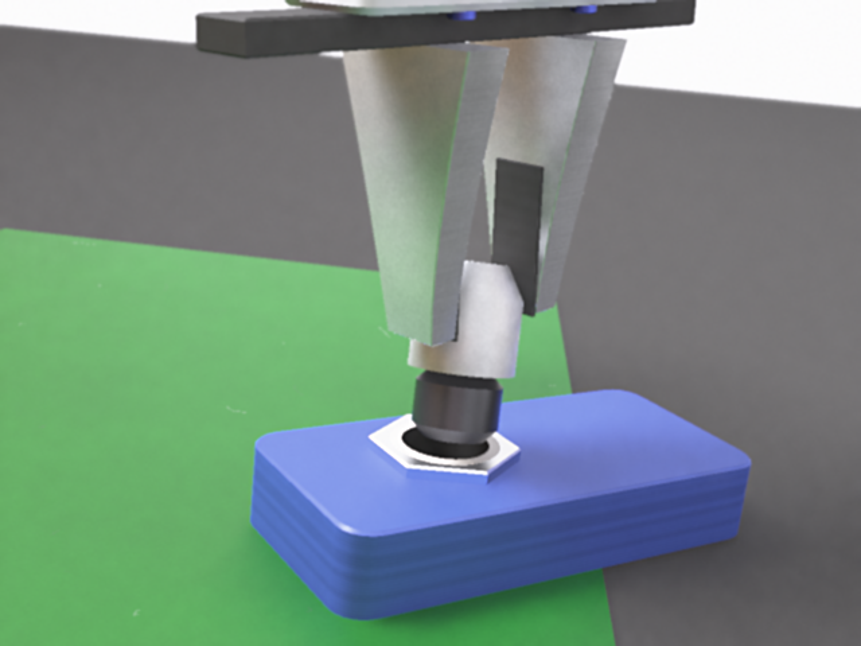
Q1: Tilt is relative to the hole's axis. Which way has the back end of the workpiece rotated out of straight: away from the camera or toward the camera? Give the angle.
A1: Away from the camera, 14°

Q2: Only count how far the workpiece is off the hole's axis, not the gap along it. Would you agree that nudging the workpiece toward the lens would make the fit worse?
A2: Yes

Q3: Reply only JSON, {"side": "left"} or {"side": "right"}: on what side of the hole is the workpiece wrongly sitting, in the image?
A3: {"side": "right"}
